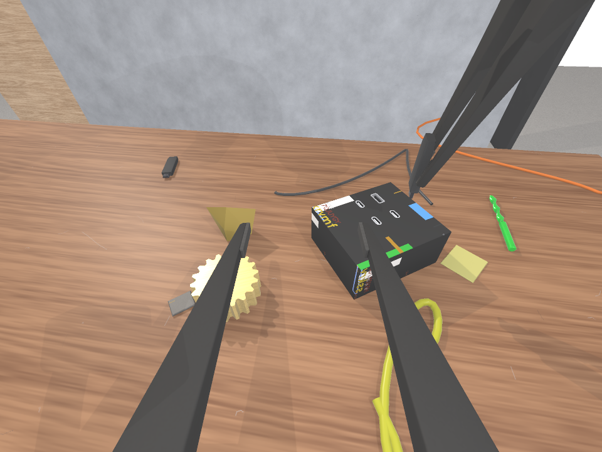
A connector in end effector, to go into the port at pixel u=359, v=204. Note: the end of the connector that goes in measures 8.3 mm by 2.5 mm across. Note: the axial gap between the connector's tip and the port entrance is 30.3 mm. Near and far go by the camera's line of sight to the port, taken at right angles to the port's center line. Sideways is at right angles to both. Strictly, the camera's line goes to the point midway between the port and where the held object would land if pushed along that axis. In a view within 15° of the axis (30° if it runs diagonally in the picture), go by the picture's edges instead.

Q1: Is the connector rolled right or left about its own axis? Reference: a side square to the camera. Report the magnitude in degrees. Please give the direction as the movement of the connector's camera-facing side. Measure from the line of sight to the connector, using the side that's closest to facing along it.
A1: Hard to tell from this view: somewhere between 3.0° left and 37.0° right. A closer look or another angle would help.
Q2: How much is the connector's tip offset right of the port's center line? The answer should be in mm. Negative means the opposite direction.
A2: +37.7
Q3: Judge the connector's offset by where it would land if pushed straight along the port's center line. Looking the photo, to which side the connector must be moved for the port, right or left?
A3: Left
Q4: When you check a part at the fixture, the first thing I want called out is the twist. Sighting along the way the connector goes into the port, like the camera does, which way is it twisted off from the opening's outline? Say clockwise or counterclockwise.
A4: clockwise
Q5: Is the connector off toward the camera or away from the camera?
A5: toward the camera
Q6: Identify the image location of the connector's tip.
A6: (410,195)
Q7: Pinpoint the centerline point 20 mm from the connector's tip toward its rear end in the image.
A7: (418,173)
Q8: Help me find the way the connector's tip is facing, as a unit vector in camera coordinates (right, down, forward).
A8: [0.01, 0.71, 0.70]
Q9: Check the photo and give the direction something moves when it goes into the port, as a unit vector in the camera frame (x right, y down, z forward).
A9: [0.01, 0.72, 0.69]
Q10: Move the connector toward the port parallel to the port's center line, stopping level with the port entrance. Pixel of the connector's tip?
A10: (401,224)
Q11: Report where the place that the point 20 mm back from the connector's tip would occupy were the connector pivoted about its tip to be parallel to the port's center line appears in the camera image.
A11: (417,173)
